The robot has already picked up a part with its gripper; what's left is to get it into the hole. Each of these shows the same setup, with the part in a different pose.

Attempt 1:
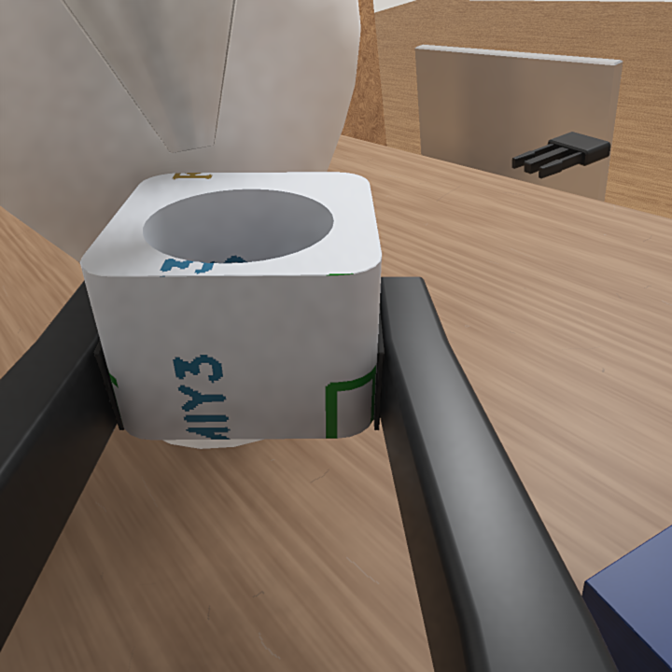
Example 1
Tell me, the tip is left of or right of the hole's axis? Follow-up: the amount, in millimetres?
6.1 mm left

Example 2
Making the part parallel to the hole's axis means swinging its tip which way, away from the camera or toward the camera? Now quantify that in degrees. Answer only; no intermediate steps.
15 deg away

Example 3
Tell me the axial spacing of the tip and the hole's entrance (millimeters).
11.5

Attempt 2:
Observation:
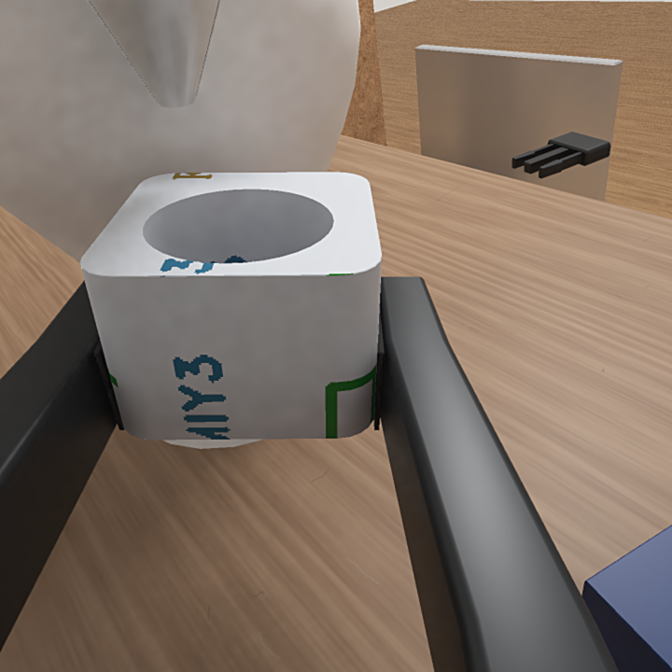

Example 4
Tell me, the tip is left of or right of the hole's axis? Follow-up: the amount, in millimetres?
8.1 mm left

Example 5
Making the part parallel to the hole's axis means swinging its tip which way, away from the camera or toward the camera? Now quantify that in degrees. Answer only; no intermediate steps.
11 deg toward

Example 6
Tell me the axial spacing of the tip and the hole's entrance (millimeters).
15.2

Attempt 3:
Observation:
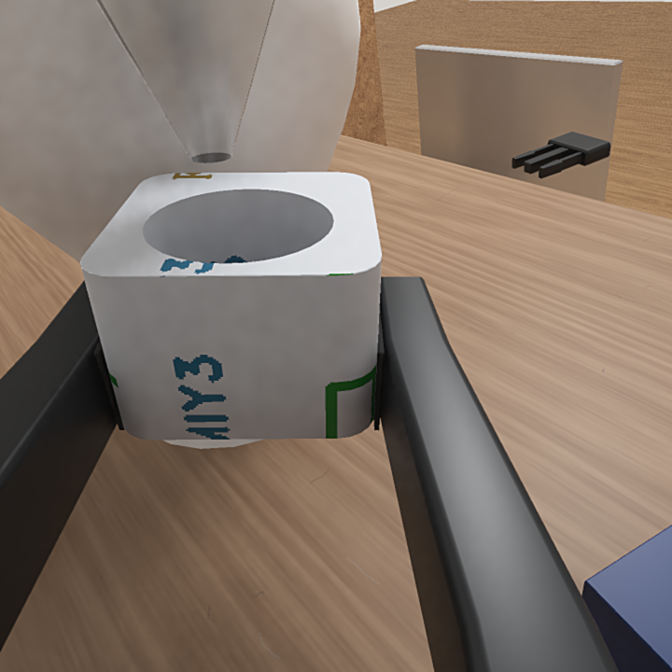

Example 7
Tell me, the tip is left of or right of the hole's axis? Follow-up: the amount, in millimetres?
3.6 mm left

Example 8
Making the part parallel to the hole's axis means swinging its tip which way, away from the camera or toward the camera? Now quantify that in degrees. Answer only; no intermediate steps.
3 deg away

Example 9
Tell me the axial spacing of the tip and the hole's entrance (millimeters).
7.5

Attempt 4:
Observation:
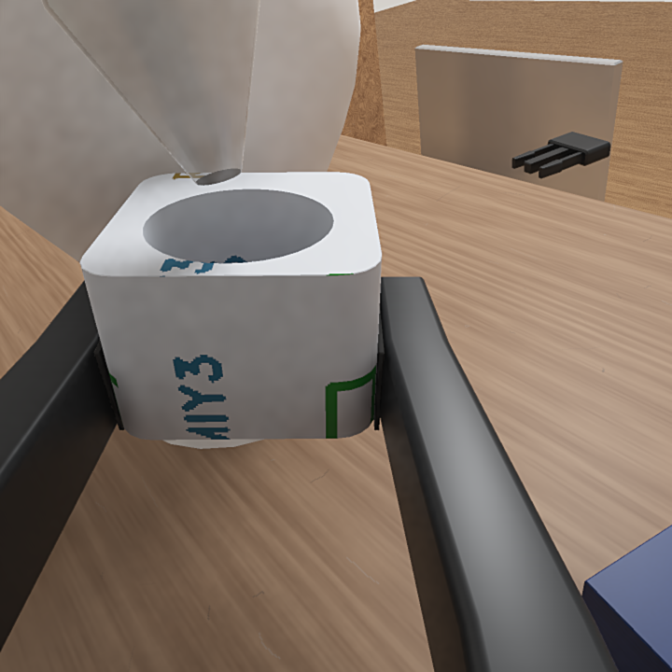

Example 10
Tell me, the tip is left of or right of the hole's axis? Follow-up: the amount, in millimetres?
2.5 mm left

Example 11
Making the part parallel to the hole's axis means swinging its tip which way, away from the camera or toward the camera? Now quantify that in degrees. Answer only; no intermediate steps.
4 deg away

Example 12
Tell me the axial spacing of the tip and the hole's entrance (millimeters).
9.7

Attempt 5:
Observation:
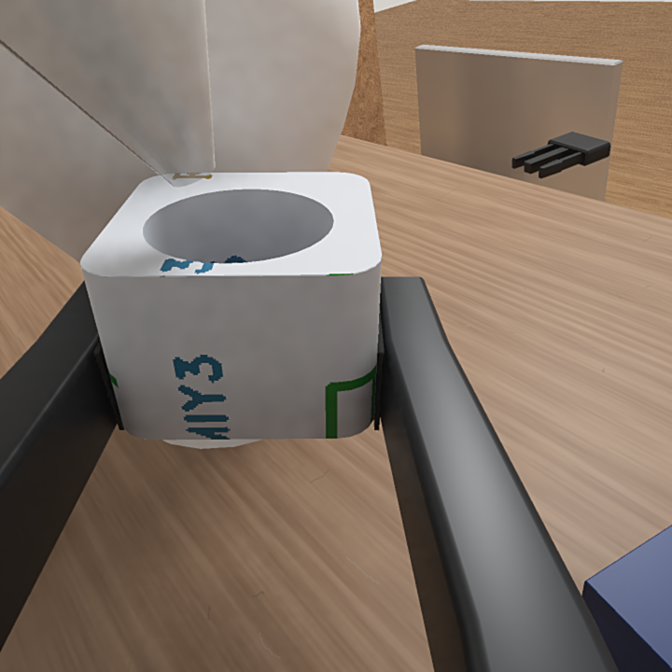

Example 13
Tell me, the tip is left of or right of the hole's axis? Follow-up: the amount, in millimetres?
6.2 mm left

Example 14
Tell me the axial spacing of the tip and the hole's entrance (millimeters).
9.4

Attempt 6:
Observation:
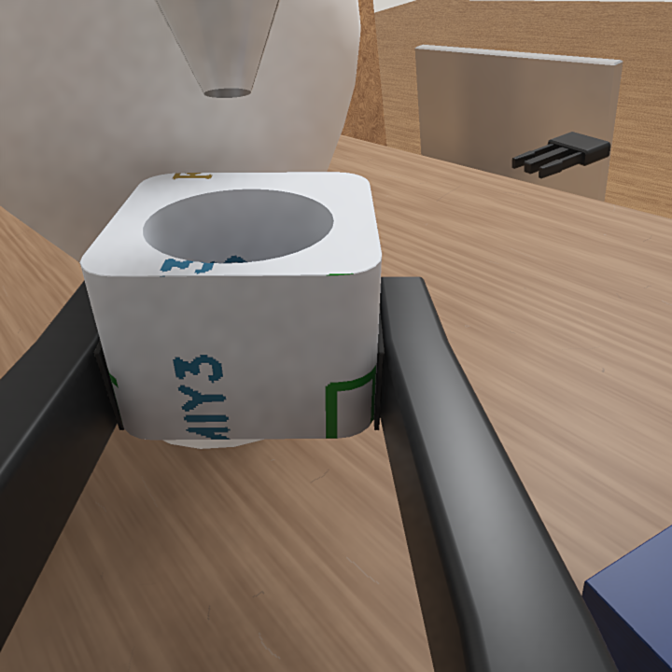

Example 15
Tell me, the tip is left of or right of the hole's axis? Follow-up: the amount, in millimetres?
0.0 mm

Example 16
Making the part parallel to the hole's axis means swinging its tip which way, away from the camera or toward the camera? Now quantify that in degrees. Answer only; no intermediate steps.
0 deg

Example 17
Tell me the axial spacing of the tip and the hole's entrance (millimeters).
20.0

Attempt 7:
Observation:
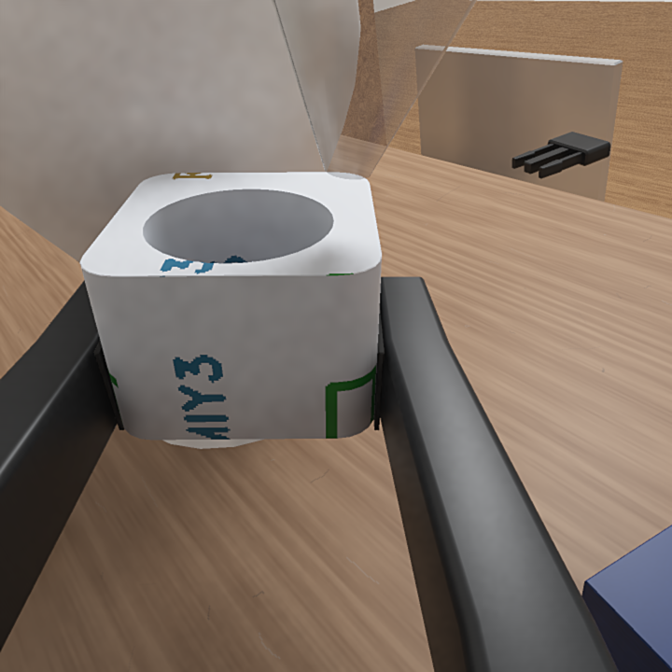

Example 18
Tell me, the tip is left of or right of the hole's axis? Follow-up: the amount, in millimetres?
17.1 mm right

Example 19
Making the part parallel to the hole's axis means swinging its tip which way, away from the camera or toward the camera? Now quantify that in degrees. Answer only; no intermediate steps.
1 deg toward

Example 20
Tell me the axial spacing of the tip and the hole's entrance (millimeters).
10.1

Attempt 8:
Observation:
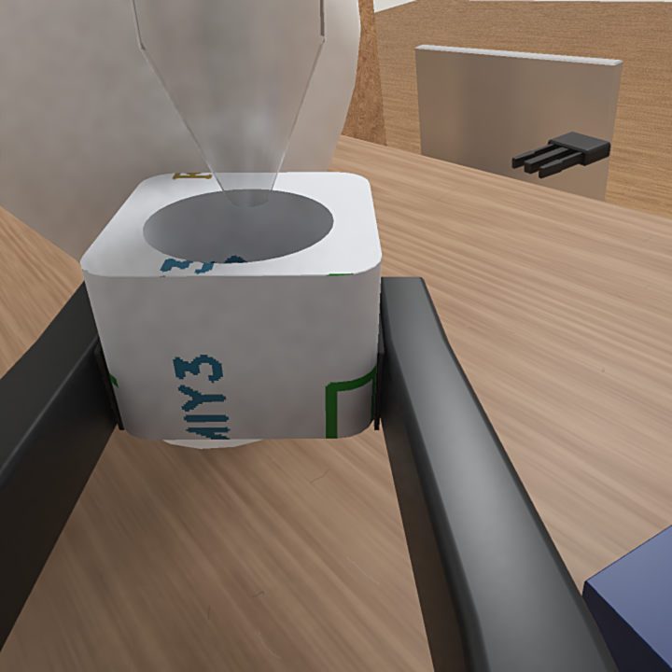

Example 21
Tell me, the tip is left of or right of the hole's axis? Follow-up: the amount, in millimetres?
1.8 mm right

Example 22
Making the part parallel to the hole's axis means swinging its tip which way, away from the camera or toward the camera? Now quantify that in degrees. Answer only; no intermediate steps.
1 deg toward

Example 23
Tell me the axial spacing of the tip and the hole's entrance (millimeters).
1.0
